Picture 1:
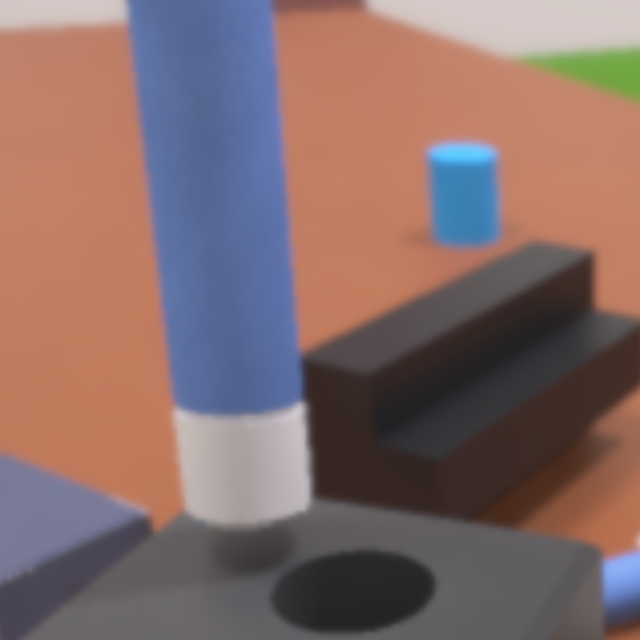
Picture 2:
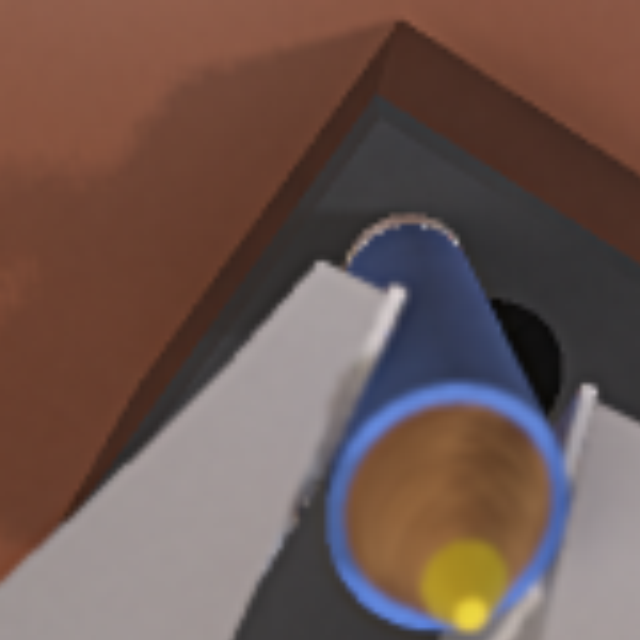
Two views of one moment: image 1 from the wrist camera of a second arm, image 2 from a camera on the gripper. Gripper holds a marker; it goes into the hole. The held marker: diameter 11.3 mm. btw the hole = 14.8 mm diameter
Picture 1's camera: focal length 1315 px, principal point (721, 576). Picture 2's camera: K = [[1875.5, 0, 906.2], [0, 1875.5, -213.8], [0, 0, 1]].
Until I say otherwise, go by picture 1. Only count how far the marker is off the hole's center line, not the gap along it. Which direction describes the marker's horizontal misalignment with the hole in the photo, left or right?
Left
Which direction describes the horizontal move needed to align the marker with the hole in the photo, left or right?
Right
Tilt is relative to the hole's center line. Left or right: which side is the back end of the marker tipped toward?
Right
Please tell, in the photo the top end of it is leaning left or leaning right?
right
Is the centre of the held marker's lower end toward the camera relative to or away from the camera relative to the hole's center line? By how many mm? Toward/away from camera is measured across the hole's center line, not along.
away, 10.7 mm
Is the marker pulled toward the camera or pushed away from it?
pushed
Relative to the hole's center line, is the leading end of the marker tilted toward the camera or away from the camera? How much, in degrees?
toward, 7 degrees
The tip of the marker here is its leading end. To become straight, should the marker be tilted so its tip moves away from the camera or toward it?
It should be tilted so its tip moves away from the camera.
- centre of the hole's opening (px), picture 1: (354, 590)
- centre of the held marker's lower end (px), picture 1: (249, 511)
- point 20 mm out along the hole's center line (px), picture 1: (331, 388)
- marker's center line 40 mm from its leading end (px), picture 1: (205, 61)
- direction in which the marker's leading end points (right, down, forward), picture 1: [-0.05, 0.92, 0.39]
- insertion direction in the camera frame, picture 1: [-0.05, 0.86, 0.52]
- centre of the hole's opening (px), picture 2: (486, 374)
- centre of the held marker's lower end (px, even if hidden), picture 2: (405, 273)
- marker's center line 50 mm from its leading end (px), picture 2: (421, 358)
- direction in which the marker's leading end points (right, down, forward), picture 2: [-0.28, 0.13, 0.95]
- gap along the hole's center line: 3.6 mm
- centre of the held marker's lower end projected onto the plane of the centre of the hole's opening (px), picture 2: (406, 264)
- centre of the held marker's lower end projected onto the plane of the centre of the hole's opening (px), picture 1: (255, 545)
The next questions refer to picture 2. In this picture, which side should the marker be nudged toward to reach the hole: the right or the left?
It should be nudged toward the right.
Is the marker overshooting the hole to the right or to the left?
left
